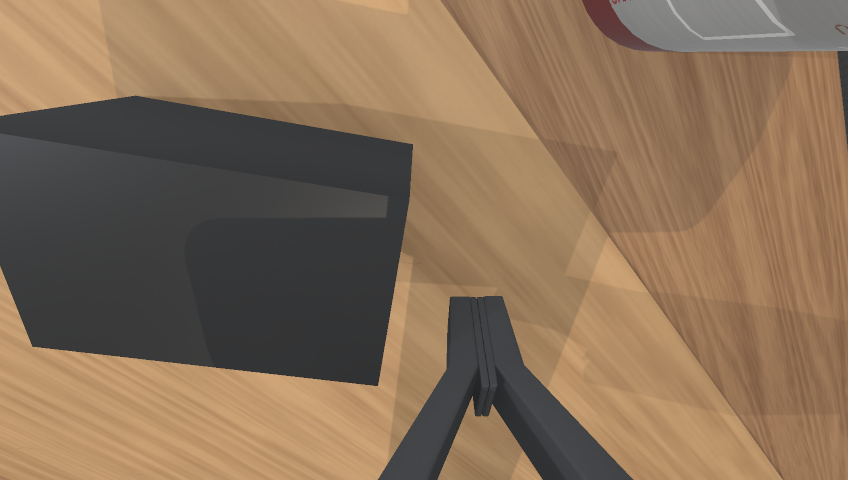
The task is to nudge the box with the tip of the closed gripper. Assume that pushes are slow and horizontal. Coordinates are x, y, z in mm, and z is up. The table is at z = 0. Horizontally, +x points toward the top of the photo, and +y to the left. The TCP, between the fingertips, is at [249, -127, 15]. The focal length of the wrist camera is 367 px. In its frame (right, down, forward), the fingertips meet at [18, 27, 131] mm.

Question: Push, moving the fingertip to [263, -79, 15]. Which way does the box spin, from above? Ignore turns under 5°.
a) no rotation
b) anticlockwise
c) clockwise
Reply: c
